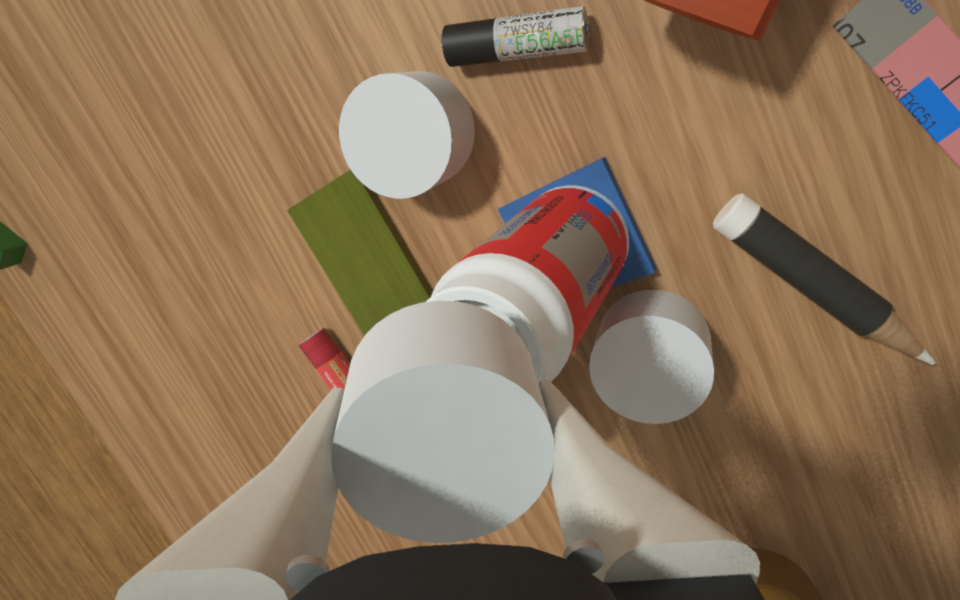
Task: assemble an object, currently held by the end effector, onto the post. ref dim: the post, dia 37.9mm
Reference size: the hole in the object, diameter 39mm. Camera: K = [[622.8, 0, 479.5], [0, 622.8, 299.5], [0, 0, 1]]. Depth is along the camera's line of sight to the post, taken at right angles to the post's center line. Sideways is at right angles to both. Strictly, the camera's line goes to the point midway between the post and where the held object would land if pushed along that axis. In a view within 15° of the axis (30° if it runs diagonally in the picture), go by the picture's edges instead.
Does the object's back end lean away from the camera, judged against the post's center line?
no
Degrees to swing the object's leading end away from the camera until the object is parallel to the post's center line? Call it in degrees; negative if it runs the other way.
-17
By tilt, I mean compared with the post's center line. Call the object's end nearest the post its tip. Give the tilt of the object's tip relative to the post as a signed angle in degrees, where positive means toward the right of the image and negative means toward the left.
-22°
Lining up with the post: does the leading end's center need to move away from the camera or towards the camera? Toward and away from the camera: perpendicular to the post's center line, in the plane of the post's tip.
away
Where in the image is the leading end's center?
[442, 383]
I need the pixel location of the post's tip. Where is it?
[475, 353]
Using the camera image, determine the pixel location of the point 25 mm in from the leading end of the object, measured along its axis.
[444, 451]
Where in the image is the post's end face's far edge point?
[441, 392]
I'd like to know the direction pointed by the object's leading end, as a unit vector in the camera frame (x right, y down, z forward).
[-0.07, -0.42, 0.90]
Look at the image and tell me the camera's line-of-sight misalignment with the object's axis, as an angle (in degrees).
33 degrees
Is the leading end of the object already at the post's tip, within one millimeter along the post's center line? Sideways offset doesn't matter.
no
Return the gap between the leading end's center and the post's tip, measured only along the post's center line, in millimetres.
19.6 mm
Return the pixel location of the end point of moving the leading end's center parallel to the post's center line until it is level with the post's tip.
[475, 345]
